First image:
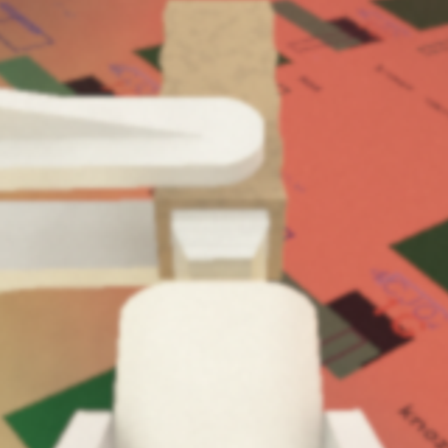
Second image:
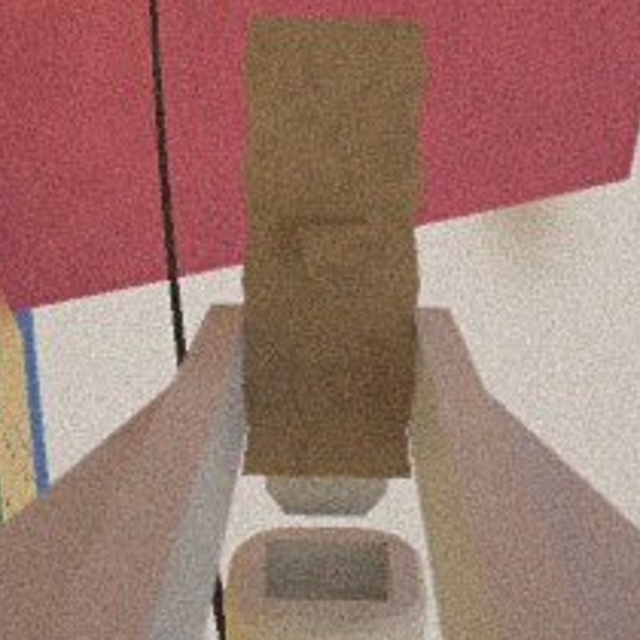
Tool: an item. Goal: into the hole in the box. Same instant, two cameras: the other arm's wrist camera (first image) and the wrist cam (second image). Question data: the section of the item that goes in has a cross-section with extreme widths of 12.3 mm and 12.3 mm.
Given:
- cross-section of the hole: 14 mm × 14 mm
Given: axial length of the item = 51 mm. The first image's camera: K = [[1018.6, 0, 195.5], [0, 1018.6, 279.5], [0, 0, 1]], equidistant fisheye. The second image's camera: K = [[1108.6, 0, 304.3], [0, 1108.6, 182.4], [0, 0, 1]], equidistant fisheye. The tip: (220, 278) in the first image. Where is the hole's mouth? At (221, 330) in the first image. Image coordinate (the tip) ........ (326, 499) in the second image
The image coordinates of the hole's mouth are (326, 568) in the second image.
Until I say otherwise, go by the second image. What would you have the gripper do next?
It's lined up and straight, so push it straight in.
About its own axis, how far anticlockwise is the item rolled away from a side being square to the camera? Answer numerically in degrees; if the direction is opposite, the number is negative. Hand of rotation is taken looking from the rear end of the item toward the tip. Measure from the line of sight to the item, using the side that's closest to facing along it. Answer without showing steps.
0
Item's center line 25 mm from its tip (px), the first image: (219, 144)
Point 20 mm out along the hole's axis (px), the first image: (220, 211)
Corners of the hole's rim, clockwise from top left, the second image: (266, 538), (388, 541), (393, 601), (258, 598)
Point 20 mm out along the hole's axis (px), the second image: (330, 399)
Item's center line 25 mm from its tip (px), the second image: (330, 272)
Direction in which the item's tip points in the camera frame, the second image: [-0.01, 0.99, 0.15]
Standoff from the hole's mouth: 8.5 mm
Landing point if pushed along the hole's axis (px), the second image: (324, 569)
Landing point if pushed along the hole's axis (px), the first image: (220, 332)
